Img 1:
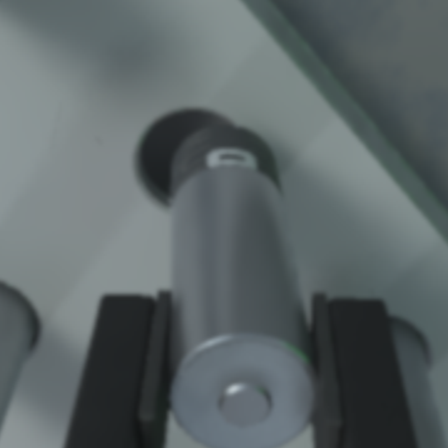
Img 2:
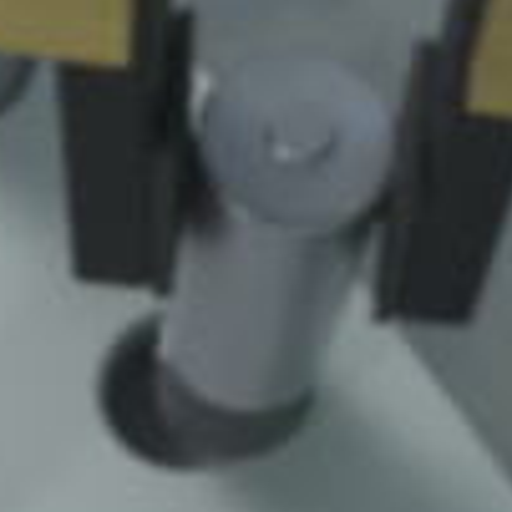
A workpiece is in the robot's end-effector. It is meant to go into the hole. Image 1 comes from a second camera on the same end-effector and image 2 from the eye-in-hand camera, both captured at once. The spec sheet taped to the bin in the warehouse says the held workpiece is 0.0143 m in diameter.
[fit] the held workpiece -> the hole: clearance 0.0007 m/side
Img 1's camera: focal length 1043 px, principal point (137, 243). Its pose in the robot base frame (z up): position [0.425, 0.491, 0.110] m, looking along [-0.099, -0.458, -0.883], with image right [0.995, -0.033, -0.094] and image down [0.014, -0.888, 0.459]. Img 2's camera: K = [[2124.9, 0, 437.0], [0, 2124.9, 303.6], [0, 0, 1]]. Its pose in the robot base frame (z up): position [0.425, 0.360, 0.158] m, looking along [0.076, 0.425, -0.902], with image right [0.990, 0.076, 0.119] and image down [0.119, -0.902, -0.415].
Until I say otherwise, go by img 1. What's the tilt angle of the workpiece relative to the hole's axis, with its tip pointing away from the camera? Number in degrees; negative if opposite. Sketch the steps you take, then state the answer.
Tip at (223, 171)
50 mm back along its center line: (244, 399)
If it were straight, that would be at (212, 384)
The difference has a component of 12.2 px away from the camera
At about 8.76 px/mm, that's 12.2 / 8.76 = 1.4 mm
Its back end leans asin(1.4 / 50) = 2° that way, so its tip points toward the camera
=> -2
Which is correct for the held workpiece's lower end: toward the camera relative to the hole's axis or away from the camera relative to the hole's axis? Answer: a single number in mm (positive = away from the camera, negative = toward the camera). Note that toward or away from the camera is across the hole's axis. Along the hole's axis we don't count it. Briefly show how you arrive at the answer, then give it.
Img 1: tip at (223, 171), hole at (193, 164)
Img 2: tip at (234, 384), hole at (188, 388)
Let g be the gap along the axis, d the offset away from img 1's camera, and s the offset to the right in img 1
s ≈ 4.2 mm
In img 1 it looks 0.5 mm out along the axis: 0.39 g + 0.92 d - 0.03 s = 0.5
In img 2 it looks 0.5 mm out along the axis: 0.38 g - 0.91 d - 0.16 s = 0.5
Solving: g = 2.3 mm, d = -0.3 mm
=> -0.3
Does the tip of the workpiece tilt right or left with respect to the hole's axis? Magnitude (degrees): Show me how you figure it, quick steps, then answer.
Tip at (223, 171)
50 mm back along its center line: (244, 399)
If it were straight, that would be at (212, 384)
The difference has a component of 33.4 px right
At about 10.69 px/mm, that's 33.4 / 10.69 = 3.1 mm
Its back end leans asin(3.1 / 50) = 4° that way, so its tip points left
=> Left, 4°
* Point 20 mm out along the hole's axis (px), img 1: (186, 229)
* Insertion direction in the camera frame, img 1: [0.09, -0.46, 0.88]
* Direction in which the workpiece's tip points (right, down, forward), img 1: [0.03, -0.49, 0.87]
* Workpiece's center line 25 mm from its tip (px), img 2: (262, 276)
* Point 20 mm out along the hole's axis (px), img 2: (191, 296)
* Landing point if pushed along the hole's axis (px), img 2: (233, 394)
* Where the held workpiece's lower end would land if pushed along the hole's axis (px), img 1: (224, 165)
